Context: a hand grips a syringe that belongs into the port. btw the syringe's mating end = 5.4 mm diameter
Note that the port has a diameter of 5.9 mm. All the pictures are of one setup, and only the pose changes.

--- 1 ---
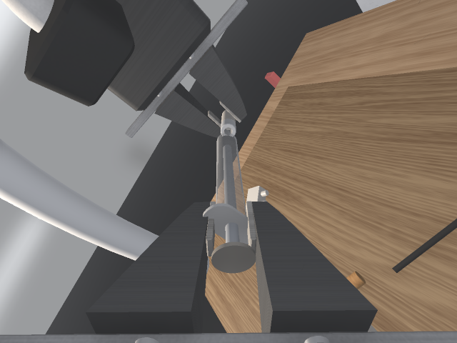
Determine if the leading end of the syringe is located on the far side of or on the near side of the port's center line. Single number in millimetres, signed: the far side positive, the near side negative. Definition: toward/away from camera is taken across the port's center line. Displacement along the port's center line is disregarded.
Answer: -1.8

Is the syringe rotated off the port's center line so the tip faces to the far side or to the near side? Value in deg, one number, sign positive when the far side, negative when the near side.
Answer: -4
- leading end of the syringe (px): (226,132)
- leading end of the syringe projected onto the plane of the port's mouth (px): (226,128)
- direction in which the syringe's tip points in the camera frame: [-0.04, -0.57, 0.82]
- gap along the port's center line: 7.6 mm

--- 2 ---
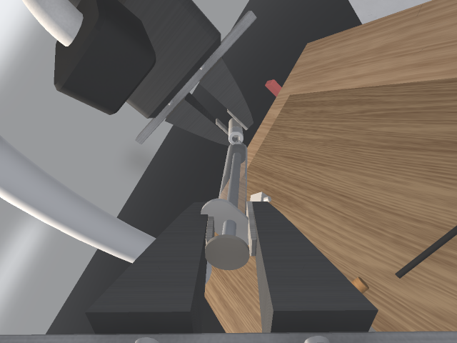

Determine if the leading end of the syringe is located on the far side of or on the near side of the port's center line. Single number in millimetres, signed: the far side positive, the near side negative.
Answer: -0.7

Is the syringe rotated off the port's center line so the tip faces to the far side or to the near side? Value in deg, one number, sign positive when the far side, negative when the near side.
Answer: 0
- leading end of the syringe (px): (238,142)
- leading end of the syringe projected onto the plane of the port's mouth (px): (238,137)
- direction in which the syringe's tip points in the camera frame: [0.07, -0.48, 0.88]
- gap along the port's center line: 10.5 mm
